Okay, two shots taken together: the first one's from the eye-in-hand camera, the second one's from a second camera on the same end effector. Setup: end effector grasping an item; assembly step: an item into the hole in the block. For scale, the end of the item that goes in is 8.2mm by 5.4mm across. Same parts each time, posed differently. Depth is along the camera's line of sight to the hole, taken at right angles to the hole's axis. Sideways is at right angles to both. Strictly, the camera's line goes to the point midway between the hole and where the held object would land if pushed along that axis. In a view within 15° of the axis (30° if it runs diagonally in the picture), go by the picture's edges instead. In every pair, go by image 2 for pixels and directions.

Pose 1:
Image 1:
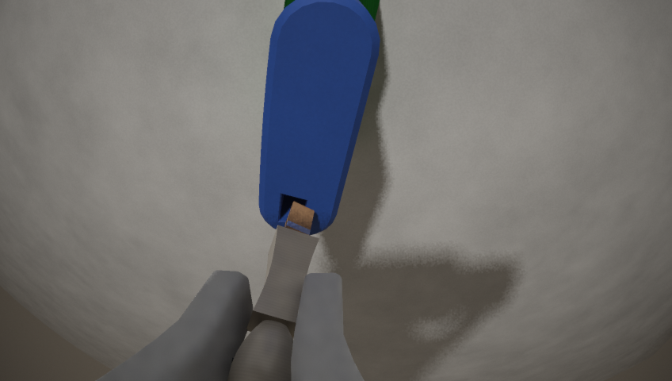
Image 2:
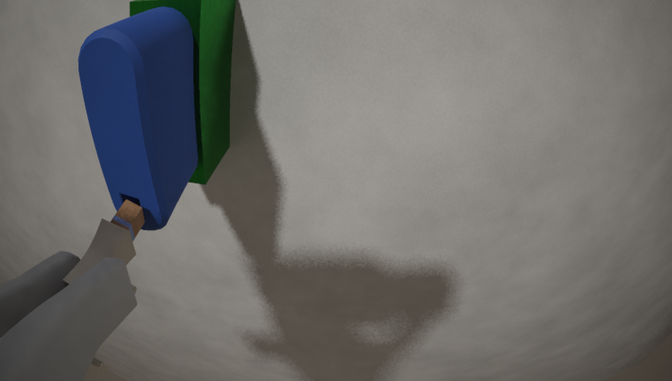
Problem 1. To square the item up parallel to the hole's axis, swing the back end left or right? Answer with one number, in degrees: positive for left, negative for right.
-3
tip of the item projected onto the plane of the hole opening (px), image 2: [137, 208]

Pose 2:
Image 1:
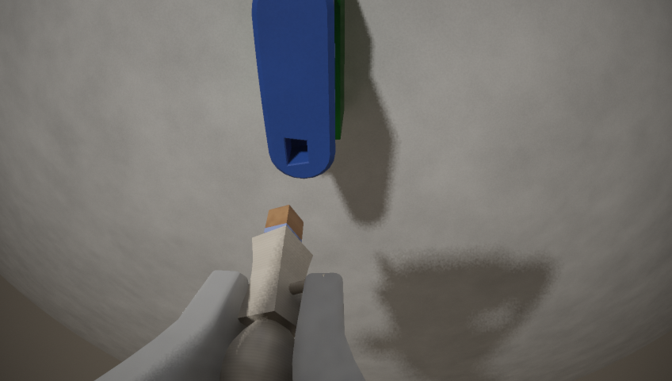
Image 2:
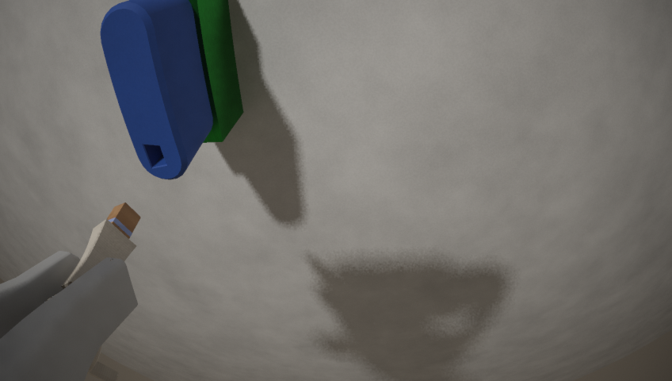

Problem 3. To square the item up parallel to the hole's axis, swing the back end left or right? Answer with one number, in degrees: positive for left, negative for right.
0
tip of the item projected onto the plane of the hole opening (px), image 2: [157, 167]

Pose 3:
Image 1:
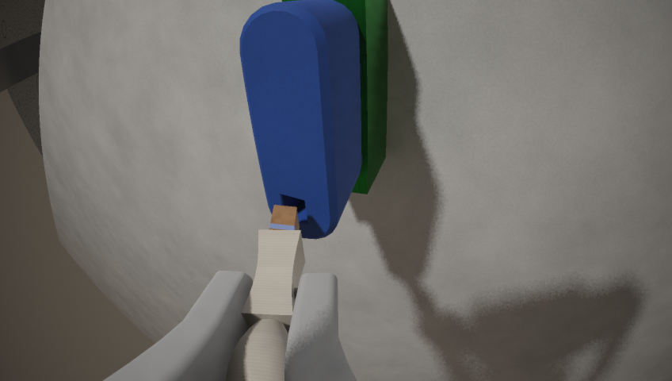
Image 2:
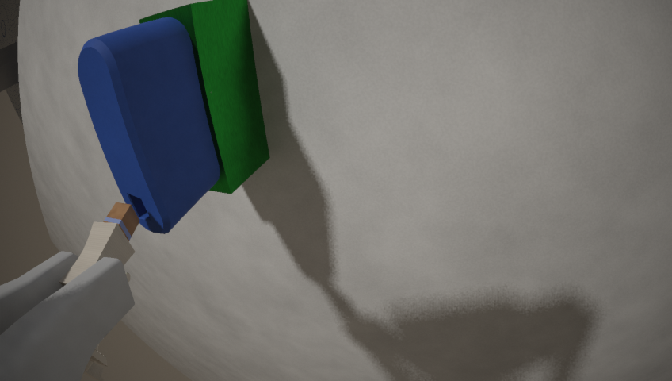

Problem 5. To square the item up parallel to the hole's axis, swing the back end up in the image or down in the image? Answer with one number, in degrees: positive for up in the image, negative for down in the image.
+13
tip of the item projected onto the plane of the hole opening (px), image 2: [137, 204]

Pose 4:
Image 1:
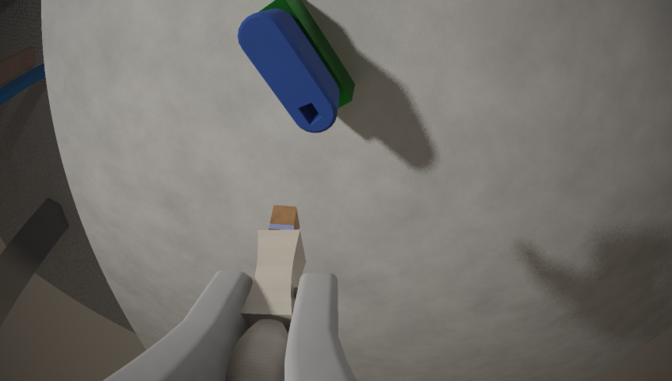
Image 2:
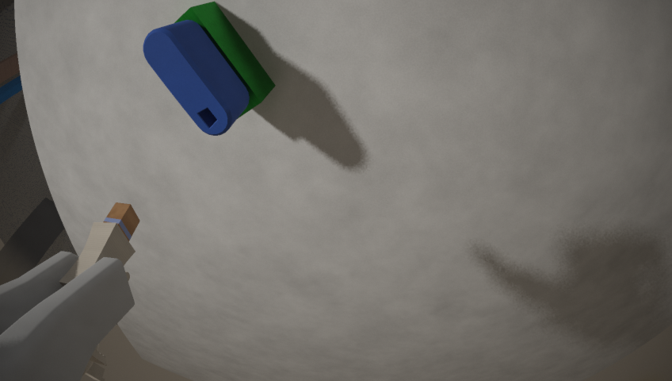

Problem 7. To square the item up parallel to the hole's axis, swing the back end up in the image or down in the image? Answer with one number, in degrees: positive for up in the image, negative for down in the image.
+5
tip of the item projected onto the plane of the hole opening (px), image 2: [212, 115]

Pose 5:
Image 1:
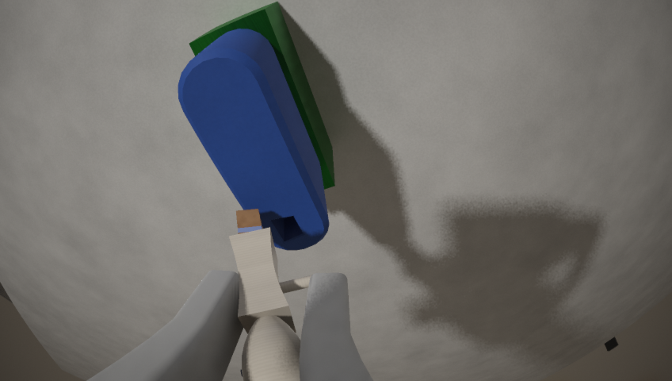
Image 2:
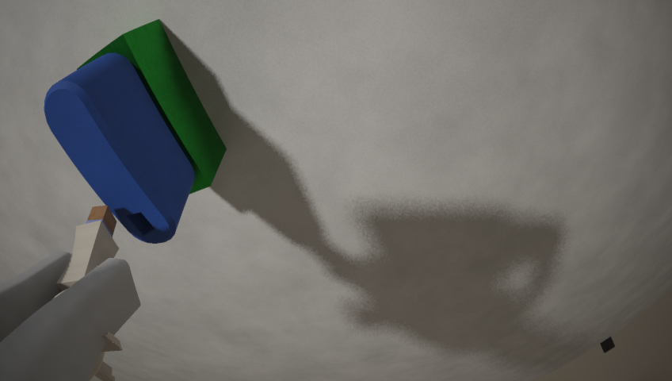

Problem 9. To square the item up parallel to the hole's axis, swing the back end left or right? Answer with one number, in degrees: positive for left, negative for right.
+8
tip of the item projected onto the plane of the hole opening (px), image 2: [109, 207]
